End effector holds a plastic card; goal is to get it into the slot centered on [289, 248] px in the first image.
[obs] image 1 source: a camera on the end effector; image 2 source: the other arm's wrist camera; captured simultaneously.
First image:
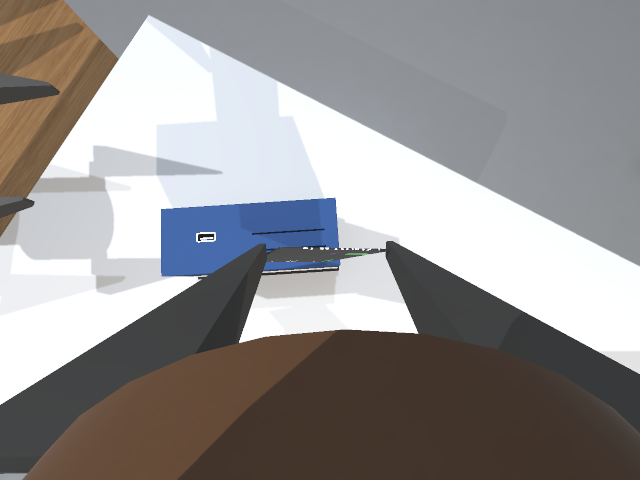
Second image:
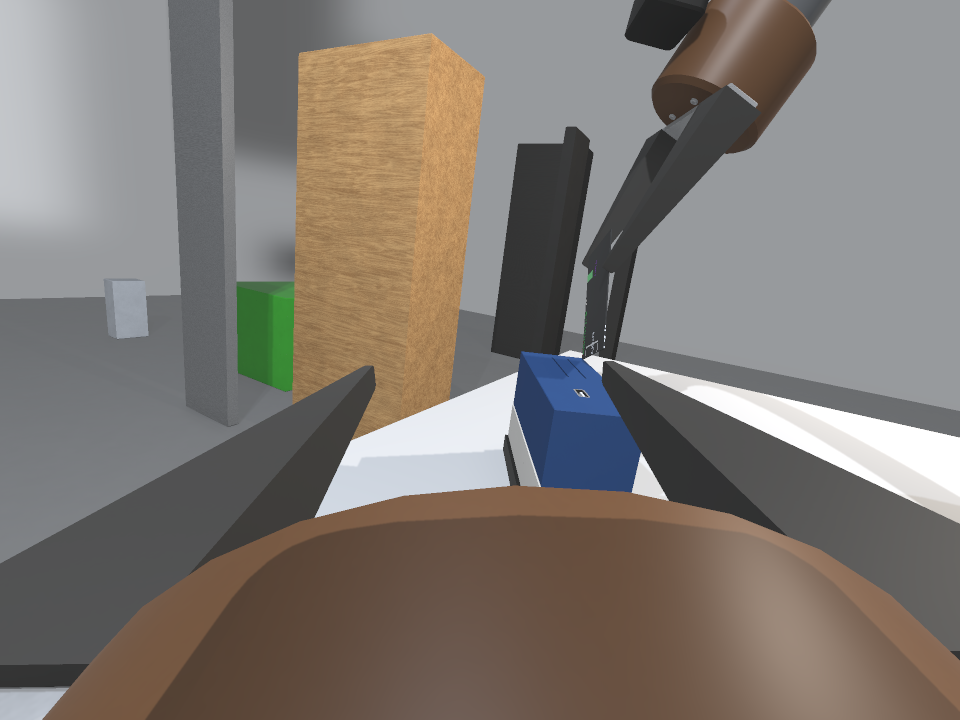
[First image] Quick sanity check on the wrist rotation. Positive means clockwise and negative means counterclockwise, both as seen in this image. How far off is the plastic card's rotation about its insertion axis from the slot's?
3°
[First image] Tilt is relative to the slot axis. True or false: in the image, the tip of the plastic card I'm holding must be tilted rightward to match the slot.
True
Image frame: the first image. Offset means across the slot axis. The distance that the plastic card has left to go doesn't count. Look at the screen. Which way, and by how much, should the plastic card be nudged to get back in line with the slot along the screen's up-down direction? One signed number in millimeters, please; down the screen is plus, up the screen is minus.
-10 mm
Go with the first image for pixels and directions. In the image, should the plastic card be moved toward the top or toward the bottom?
Top
